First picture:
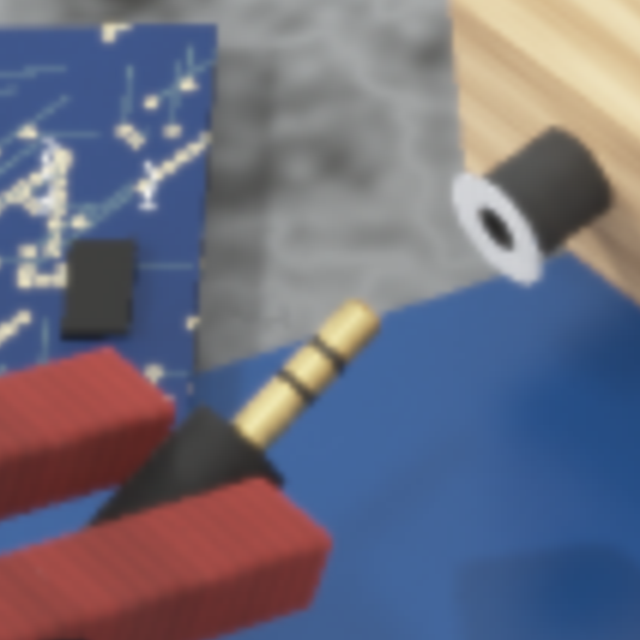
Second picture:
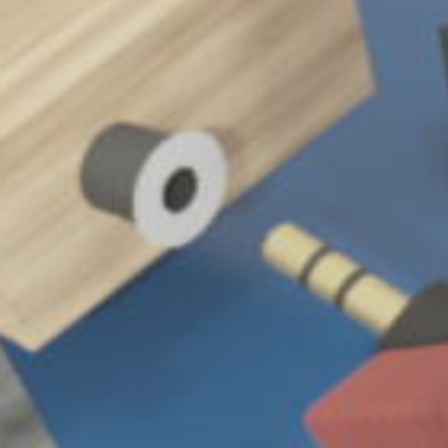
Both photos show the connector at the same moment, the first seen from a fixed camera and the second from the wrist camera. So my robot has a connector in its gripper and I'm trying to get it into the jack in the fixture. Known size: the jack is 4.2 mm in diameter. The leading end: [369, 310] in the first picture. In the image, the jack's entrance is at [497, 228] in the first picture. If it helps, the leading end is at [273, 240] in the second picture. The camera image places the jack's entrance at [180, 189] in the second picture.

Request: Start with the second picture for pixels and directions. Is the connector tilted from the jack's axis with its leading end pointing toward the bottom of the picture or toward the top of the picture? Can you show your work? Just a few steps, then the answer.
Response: Leading end at [273, 240]
10 mm back along its center line: [372, 303]
If it were straight, that would be at [369, 275]
The difference has a component of 25.5 px toward the bottom of the picture
At about 13.49 px/mm, that's 25.5 / 13.49 = 1.9 mm
Its tail end leans asin(1.9 / 10) = 11° that way, so its leading end points toward the top of the picture
=> up

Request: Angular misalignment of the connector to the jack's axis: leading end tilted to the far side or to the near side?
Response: near side

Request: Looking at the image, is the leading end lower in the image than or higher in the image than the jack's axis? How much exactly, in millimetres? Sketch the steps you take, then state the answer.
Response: Leading end at [273, 240], jack at [180, 189]
Gap along the axis ≈ 12.1 mm
Pushed straight in, it lands at [171, 202]
Its miss has a component of 14.8 px toward the bottom of the picture
Scale that way ≈ 12.09 px/mm
Offset = 14.8 / 12.09 = 1.2 mm
=> lower, 1.2 mm
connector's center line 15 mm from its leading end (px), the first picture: [233, 453]
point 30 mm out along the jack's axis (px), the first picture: [200, 446]
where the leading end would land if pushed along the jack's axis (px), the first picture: [486, 224]

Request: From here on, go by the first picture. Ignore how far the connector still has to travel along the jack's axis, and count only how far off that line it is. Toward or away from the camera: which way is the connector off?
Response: Away from the camera

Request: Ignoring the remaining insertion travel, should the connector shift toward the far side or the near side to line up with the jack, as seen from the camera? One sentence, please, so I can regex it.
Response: It should shift toward the near side.
